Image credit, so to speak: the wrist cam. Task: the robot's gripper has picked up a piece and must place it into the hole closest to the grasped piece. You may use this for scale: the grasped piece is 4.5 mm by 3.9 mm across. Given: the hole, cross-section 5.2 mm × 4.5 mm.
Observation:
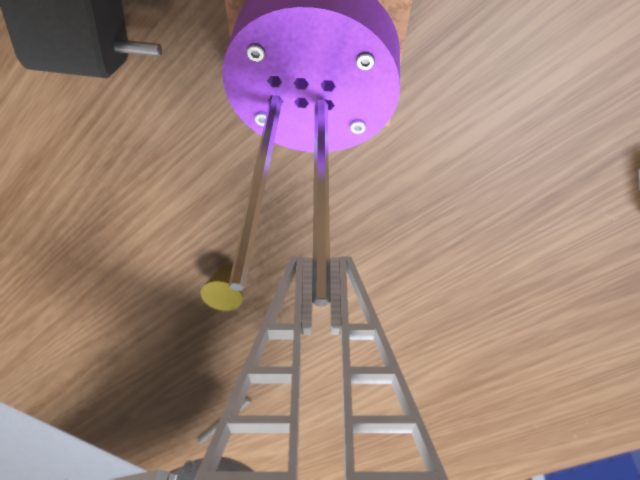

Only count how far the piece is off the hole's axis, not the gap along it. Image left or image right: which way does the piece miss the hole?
Image left
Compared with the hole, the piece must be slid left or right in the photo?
Right
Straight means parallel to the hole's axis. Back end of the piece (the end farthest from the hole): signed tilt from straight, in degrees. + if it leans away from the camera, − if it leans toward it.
-5.7°
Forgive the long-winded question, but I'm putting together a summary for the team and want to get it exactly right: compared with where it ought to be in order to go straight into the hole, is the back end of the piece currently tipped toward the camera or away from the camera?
Toward
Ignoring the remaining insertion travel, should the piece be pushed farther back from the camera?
Yes.
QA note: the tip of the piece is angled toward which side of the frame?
Left
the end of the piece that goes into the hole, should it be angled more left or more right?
right
